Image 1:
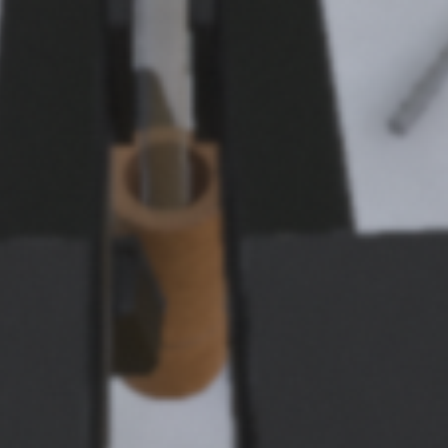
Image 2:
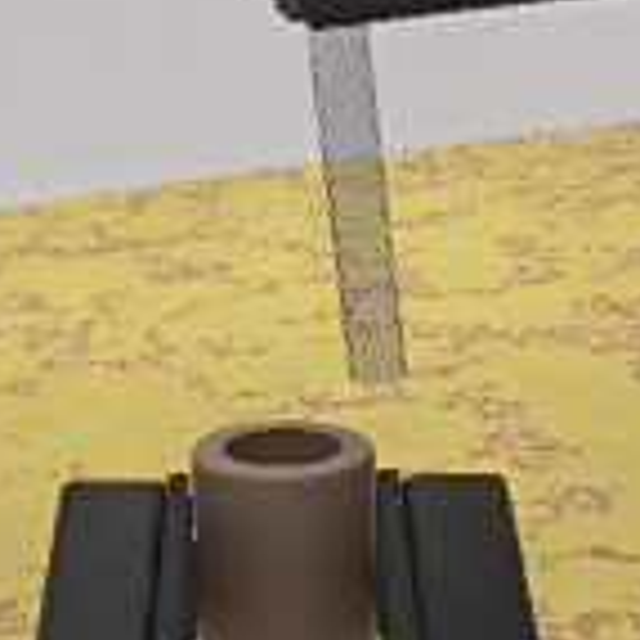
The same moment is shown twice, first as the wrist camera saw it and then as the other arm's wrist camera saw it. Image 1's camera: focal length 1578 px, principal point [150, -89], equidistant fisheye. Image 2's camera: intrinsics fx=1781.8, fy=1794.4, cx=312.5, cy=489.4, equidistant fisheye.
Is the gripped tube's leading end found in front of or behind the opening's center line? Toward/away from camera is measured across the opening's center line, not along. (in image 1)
In front
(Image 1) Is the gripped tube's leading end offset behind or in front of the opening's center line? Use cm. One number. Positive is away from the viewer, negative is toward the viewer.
-1.03
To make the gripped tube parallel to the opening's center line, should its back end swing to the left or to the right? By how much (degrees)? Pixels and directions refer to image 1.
Right, 1°
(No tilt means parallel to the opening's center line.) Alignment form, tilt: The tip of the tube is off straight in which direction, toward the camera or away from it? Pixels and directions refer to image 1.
The tip is off straight by 6° toward the camera.
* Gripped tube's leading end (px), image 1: [165, 199]
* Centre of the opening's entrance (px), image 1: [167, 175]
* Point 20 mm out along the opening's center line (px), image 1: [166, 85]
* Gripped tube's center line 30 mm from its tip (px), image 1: [161, 34]
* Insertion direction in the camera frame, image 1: [0.01, 0.74, 0.67]
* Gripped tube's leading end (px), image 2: [378, 375]
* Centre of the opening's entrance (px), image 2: [282, 447]
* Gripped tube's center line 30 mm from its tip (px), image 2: [345, 95]
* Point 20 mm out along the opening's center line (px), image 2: [279, 263]
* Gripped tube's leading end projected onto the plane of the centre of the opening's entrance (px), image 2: [378, 443]
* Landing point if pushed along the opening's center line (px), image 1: [165, 232]
